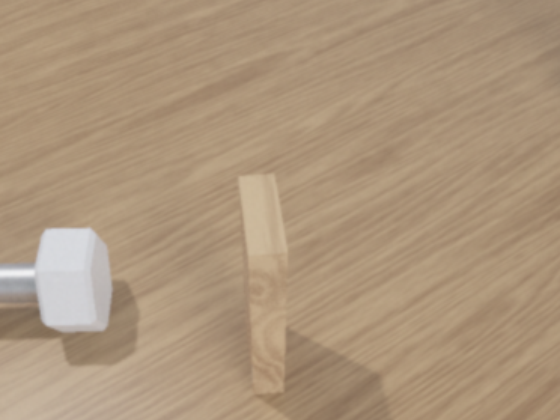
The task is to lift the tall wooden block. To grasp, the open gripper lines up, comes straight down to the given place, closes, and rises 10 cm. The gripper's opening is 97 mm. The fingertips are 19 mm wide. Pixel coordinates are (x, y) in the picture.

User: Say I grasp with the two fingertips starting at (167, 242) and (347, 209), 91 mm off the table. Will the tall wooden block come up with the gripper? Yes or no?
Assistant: Yes
